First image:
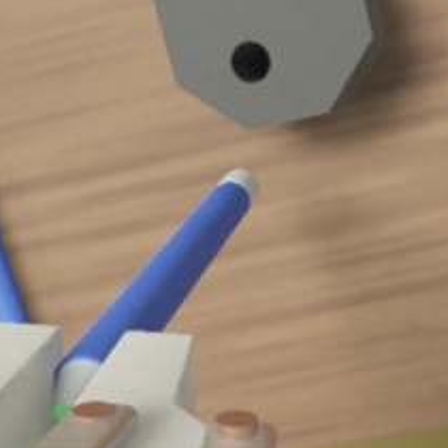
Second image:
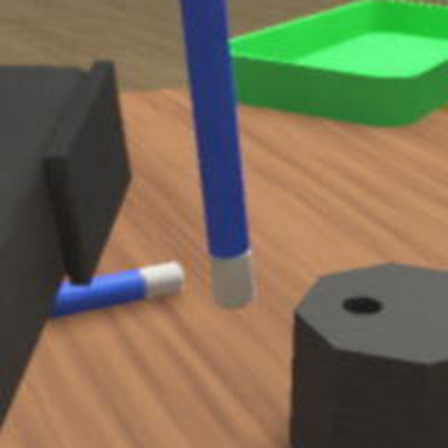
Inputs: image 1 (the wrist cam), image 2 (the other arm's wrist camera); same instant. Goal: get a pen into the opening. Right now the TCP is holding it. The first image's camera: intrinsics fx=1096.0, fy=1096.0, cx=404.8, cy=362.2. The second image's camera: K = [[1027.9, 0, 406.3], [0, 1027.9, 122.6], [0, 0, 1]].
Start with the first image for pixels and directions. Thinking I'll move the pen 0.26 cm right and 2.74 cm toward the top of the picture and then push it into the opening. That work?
Not yet. Swing the pen's back end 2.1° left and 6.9° toward the top of the picture, pivoting on its leading end. Then make that move, and guide it straight in.
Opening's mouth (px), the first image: [250, 62]
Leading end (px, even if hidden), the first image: [241, 187]
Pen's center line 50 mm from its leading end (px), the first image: [191, 251]
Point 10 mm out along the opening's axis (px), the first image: [240, 62]
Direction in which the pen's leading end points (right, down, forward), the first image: [0.05, -0.38, 0.92]
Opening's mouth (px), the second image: [362, 305]
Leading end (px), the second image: [234, 301]
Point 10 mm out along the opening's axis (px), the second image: [365, 263]
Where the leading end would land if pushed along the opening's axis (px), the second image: [234, 311]
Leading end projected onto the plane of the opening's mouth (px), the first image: [244, 186]
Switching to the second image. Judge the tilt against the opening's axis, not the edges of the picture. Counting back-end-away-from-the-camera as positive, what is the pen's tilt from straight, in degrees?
-3.7 degrees
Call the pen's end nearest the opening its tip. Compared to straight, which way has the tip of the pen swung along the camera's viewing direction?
Away from the camera
